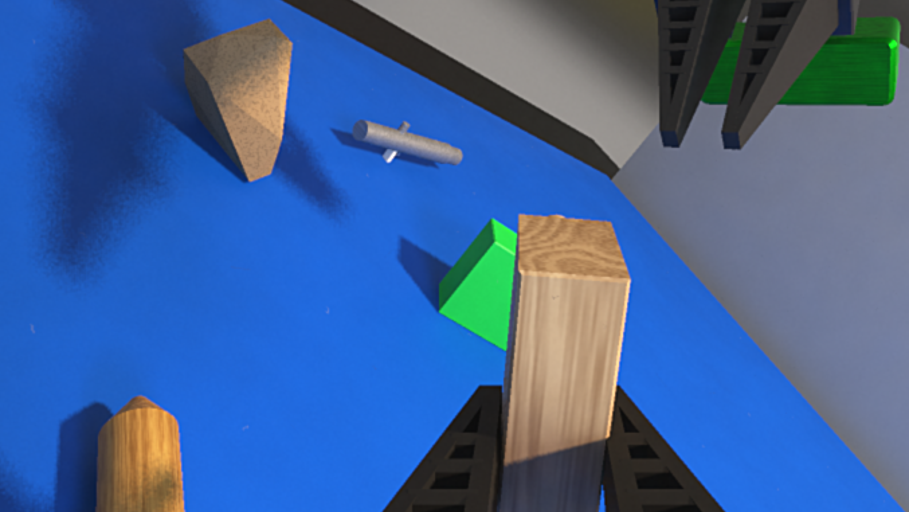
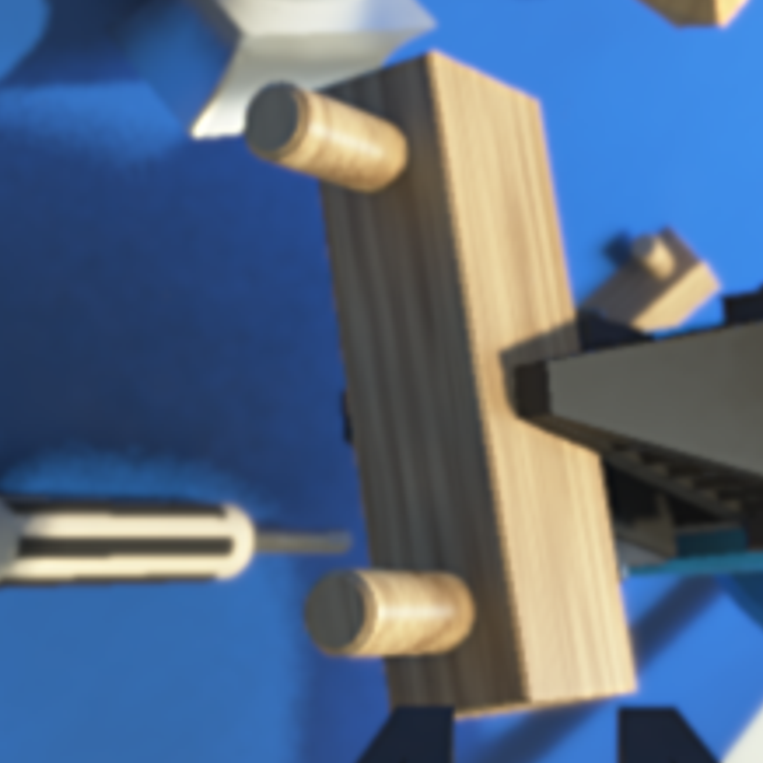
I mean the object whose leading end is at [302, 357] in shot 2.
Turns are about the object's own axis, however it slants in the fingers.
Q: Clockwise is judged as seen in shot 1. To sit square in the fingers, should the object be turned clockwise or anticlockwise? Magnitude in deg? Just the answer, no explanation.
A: 5 degrees anticlockwise
